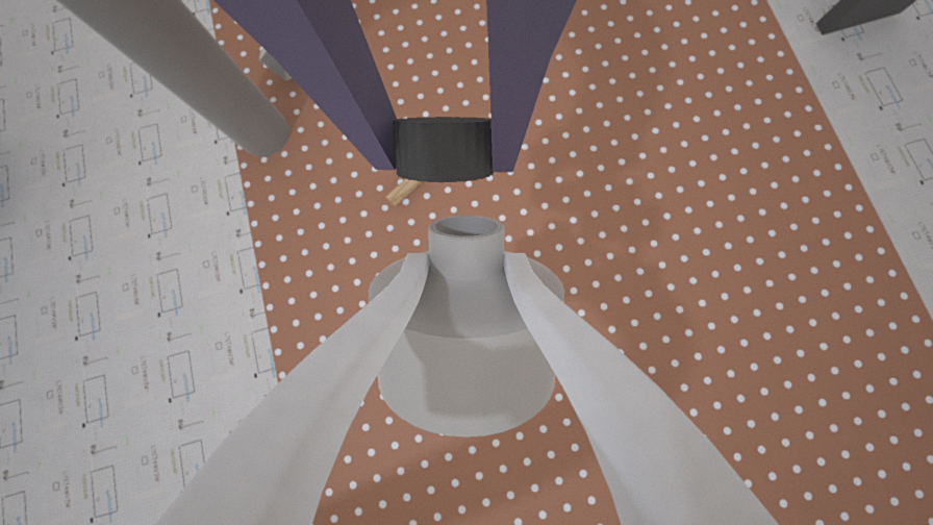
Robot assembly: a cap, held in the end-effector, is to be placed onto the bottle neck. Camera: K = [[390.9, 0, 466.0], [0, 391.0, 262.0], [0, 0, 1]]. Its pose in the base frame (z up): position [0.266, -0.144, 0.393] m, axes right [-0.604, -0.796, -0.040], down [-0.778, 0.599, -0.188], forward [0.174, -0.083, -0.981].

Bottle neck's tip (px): [466, 225]
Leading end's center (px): [445, 172]
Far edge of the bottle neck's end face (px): [465, 215]
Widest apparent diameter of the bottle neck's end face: 73 px
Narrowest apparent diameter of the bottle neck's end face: 23 px
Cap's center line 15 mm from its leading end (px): [444, 123]
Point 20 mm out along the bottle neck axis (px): [466, 165]
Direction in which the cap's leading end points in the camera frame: [0.00, 0.92, 0.39]
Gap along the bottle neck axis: 18 mm
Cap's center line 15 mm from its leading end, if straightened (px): [444, 123]
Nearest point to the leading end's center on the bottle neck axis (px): [466, 173]
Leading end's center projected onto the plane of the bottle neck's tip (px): [446, 225]
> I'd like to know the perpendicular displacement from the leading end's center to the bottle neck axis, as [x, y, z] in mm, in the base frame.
[-4.4, -5.2, 0.2]
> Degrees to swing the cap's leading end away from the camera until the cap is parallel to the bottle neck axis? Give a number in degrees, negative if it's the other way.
0
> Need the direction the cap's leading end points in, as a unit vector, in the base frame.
[-0.65, 0.52, -0.56]
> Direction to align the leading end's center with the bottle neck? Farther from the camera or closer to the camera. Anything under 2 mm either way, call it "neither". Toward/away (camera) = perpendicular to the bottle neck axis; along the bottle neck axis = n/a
neither
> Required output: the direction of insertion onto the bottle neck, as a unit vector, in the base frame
[-0.65, 0.52, -0.56]
